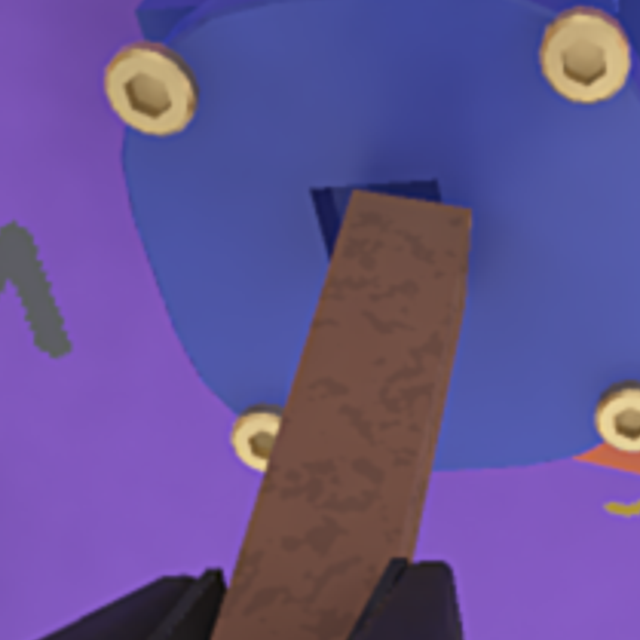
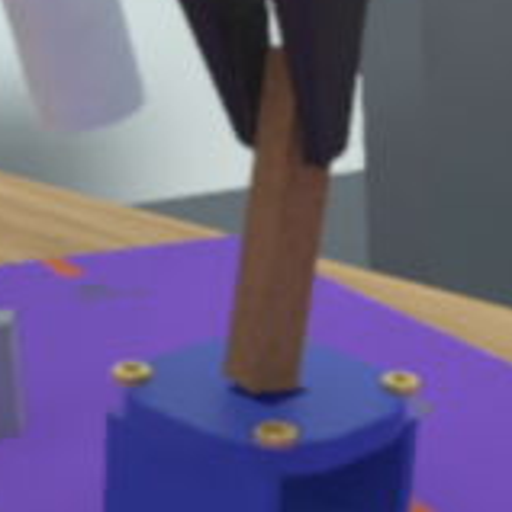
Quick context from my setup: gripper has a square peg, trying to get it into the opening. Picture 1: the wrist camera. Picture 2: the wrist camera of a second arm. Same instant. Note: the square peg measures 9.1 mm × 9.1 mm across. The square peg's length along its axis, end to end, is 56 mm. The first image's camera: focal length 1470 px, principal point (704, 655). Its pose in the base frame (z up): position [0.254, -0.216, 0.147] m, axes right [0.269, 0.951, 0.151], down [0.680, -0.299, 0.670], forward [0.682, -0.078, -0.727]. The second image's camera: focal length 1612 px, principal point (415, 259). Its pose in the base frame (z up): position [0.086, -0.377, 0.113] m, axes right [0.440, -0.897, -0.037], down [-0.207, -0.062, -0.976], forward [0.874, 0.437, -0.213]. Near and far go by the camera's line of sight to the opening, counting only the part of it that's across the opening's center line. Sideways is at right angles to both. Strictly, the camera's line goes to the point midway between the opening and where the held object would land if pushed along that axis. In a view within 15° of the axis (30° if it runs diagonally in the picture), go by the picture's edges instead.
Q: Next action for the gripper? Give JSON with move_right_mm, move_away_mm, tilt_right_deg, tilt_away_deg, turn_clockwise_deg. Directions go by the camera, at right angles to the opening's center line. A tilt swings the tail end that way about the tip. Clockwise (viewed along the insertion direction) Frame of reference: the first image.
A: {"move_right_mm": -1.9, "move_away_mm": 0.9, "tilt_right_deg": -2, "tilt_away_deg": -6, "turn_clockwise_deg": -15}
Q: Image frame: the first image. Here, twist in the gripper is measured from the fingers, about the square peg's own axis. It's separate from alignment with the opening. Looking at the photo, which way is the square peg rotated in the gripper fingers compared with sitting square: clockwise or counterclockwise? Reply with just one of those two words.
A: clockwise
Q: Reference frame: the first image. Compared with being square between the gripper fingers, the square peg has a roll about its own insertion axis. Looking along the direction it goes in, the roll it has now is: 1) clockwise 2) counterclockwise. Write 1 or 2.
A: 1
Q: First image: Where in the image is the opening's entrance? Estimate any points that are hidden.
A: (387, 243)
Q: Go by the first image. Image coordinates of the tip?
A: (412, 246)
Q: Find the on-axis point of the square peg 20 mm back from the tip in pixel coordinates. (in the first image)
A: (370, 407)
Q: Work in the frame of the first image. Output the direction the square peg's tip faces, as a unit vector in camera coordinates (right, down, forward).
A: [0.02, -0.76, 0.65]
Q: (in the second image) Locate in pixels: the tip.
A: (259, 383)
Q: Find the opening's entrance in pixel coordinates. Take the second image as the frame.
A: (267, 390)
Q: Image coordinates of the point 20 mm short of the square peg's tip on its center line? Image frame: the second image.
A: (276, 269)
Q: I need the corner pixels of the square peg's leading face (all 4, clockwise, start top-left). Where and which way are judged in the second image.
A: (225, 376), (266, 373), (293, 389), (251, 393)
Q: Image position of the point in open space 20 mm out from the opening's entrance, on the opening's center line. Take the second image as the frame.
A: (275, 276)
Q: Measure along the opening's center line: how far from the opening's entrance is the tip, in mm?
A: 0.6 mm
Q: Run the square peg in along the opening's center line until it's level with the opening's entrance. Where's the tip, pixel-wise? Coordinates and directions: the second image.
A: (259, 386)
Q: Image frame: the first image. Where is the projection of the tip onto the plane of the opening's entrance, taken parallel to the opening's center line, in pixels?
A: (413, 242)
